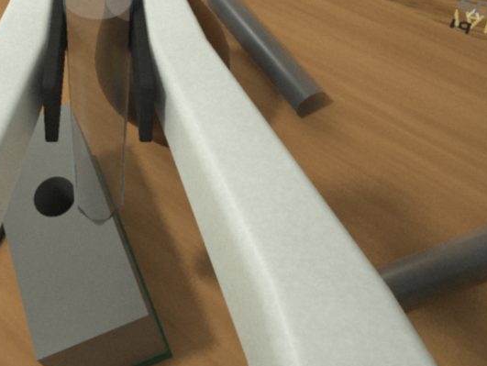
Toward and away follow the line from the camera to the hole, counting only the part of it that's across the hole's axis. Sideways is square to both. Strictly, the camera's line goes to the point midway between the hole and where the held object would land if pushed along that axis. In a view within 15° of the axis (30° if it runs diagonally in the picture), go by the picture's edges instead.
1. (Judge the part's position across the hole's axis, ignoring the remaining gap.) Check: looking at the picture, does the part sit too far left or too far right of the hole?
Too far right
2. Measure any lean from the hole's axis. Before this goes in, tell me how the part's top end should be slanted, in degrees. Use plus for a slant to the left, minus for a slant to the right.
+14°
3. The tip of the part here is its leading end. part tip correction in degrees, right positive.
14
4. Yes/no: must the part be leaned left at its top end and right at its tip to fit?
yes
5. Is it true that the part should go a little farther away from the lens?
Yes
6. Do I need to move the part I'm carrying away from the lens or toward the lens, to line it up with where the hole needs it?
I need to move it away from the lens.
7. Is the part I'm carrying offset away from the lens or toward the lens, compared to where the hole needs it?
It's offset toward the lens.
